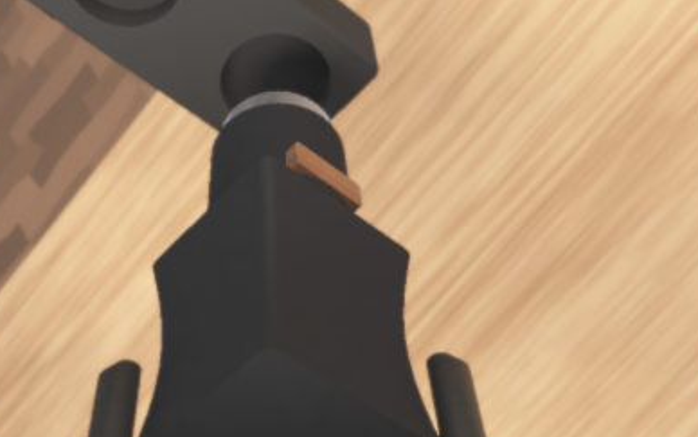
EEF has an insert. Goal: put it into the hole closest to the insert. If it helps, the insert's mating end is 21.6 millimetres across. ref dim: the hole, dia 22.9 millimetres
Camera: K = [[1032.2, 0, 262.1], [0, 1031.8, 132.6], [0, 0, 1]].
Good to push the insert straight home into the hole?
Yes. It's lined up and straight, so slide it straight in.
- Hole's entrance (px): [275, 83]
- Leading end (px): [277, 138]
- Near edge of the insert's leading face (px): [276, 91]
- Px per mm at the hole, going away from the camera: 4.2
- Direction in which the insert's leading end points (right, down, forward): [0.00, -0.54, 0.84]
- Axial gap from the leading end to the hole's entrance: 21 mm
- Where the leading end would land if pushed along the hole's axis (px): [275, 83]
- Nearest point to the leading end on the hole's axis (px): [277, 138]
